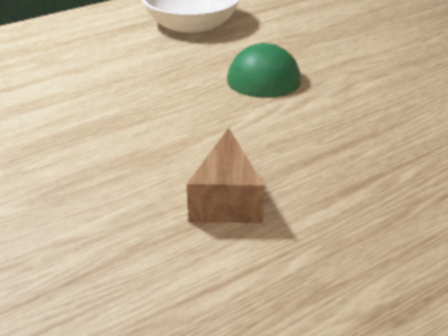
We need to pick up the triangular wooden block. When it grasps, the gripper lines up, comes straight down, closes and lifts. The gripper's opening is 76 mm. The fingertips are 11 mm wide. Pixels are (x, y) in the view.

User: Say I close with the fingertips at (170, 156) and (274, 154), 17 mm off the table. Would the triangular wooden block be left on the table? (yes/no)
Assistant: no
